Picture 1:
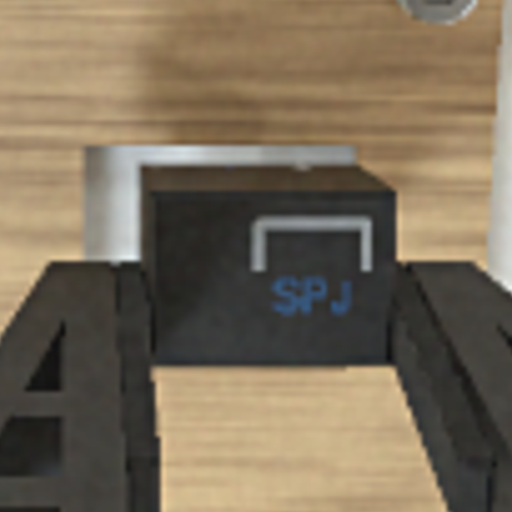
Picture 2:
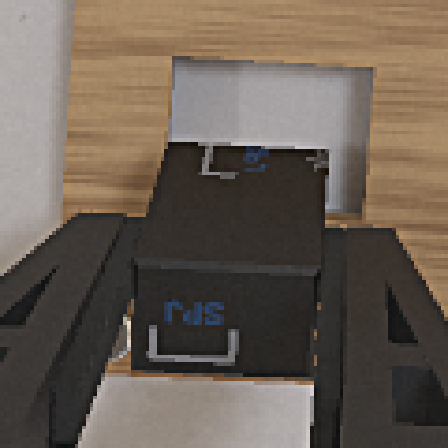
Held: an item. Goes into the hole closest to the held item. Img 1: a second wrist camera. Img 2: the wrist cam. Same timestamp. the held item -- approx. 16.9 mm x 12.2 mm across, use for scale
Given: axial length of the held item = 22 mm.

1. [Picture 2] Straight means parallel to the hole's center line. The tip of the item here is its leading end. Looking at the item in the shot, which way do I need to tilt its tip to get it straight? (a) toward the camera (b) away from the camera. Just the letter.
b
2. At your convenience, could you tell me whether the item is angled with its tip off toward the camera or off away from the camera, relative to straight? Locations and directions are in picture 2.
Toward
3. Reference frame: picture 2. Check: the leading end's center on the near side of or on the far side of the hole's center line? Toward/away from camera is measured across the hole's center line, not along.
far side
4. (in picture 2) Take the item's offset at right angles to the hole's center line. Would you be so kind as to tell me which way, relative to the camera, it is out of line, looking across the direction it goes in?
Away from the camera
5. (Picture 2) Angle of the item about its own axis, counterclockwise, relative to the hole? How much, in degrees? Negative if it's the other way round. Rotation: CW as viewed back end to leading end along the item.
0
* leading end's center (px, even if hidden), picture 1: x=245, y=239
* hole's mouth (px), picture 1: x=217, y=250
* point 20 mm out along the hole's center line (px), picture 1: x=235, y=341
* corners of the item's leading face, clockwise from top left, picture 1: x=145, y=168, x=347, y=168, x=345, y=309, x=144, y=309
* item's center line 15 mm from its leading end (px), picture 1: x=263, y=267
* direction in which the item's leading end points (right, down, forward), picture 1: [0.00, -0.12, 0.99]
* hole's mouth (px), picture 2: x=268, y=139
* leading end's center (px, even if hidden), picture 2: x=246, y=194
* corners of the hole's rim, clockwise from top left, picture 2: x=171, y=55, x=375, y=68, x=363, y=222, x=161, y=211
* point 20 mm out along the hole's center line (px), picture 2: x=255, y=206
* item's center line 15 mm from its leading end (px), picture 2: x=231, y=280
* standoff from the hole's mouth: 7.5 mm
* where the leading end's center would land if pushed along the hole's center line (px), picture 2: x=251, y=169
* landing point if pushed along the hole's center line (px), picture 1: x=238, y=209
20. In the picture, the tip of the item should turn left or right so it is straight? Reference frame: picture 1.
right
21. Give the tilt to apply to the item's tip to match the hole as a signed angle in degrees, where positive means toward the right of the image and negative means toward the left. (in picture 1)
+3°
